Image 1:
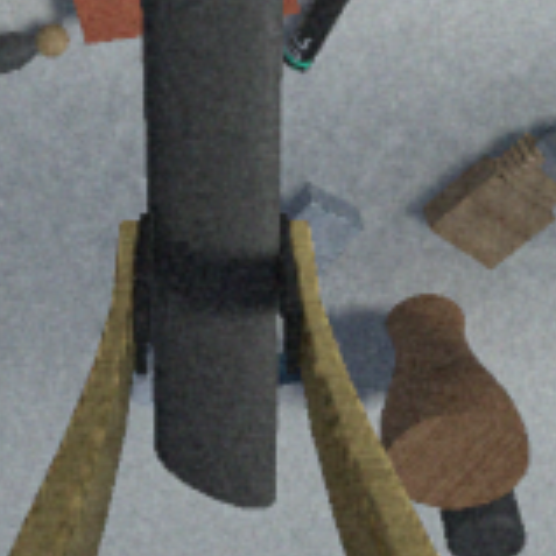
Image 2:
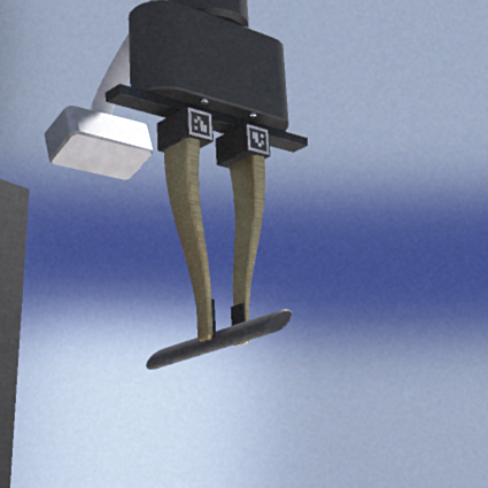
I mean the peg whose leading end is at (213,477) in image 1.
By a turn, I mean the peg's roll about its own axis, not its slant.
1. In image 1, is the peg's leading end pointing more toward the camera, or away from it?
away

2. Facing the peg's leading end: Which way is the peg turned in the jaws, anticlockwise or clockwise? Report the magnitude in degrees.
31 degrees anticlockwise

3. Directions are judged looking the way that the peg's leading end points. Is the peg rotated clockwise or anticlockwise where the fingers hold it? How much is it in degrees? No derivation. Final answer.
31 degrees clockwise
